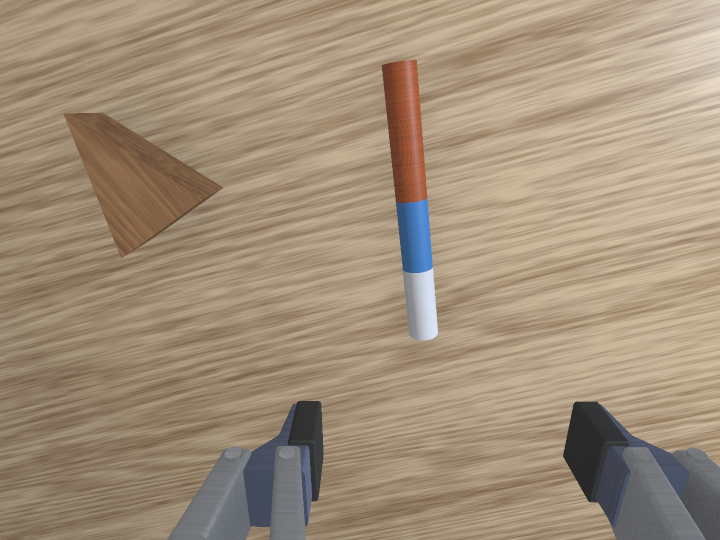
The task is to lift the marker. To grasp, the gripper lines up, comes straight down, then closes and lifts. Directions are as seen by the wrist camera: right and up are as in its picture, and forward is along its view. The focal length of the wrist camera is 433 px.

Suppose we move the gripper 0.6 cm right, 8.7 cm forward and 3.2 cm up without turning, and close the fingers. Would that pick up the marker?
No
